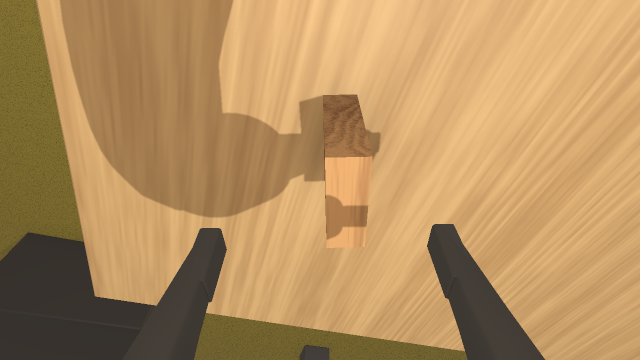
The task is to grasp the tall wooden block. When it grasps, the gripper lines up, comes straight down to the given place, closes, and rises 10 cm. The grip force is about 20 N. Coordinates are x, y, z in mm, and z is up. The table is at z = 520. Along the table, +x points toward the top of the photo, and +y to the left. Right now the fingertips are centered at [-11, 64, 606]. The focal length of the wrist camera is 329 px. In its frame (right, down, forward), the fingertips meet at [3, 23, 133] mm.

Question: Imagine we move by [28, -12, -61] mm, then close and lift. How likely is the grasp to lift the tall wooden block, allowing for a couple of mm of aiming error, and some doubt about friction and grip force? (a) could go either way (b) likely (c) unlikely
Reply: b
